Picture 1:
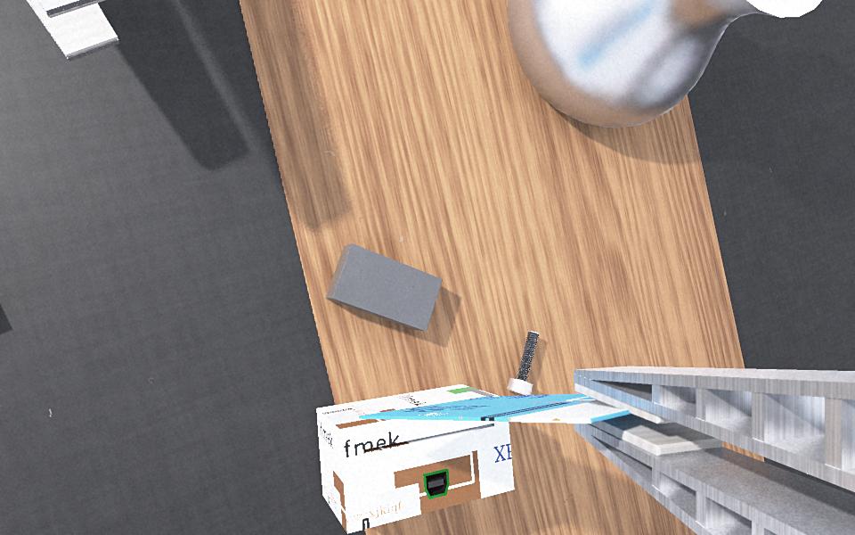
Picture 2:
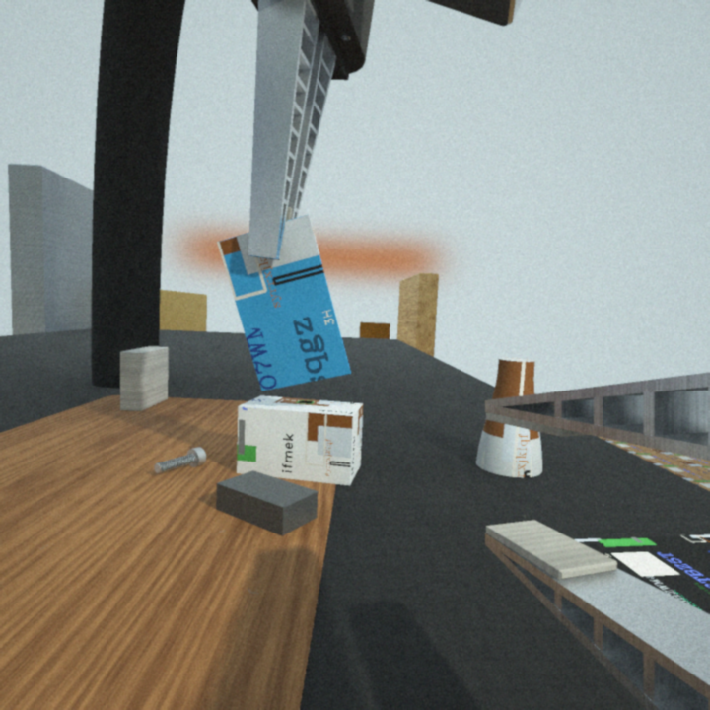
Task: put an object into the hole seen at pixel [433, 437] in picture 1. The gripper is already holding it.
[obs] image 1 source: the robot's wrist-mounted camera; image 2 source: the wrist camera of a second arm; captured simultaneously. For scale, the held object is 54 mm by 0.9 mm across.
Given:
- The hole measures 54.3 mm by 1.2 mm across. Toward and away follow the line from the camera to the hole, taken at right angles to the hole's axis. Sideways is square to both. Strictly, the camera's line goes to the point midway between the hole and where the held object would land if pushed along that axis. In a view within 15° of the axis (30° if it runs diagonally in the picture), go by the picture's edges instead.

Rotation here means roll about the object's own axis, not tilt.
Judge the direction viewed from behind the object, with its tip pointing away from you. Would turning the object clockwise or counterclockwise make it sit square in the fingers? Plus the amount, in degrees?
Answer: 2° counterclockwise
